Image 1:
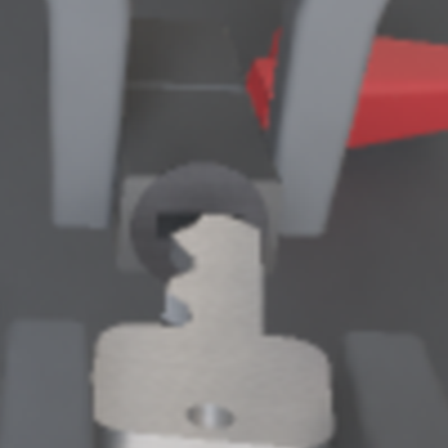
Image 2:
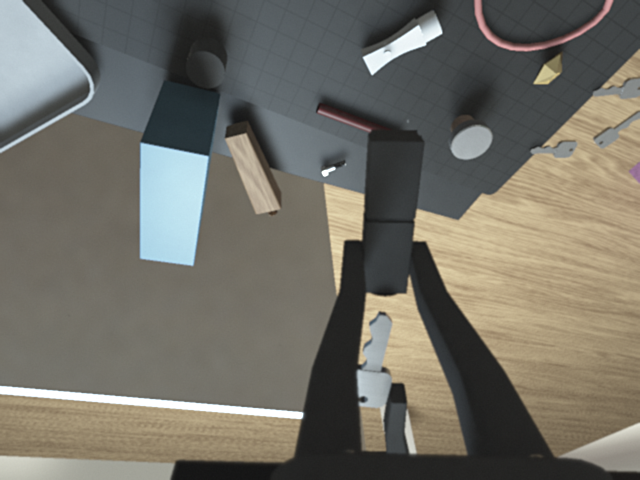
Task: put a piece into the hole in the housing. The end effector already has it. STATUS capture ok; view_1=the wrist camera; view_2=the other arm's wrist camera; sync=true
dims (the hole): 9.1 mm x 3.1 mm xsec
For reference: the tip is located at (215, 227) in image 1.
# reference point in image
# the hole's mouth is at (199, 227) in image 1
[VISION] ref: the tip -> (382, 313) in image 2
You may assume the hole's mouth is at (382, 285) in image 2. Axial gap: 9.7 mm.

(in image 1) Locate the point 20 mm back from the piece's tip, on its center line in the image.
(212, 313)
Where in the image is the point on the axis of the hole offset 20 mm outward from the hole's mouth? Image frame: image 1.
(220, 310)
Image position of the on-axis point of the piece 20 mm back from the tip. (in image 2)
(372, 354)
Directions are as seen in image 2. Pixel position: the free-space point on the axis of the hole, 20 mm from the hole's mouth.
(378, 328)
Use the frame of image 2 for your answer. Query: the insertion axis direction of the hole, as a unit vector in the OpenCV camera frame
[0.01, -0.90, -0.44]
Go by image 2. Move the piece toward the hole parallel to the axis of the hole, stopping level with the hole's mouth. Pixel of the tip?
(384, 291)
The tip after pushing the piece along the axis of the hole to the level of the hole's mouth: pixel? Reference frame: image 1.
(205, 190)
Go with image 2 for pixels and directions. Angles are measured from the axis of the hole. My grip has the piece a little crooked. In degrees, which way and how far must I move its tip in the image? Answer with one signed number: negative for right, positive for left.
7°
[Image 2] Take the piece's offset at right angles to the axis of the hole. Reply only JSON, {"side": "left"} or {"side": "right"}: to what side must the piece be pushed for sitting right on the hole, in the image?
{"side": "left"}
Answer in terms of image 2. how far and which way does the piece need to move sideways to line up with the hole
0.9 mm left
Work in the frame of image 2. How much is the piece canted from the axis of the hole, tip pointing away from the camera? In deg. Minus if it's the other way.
1
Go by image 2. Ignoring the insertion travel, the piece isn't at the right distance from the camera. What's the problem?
It's too close to the camera.
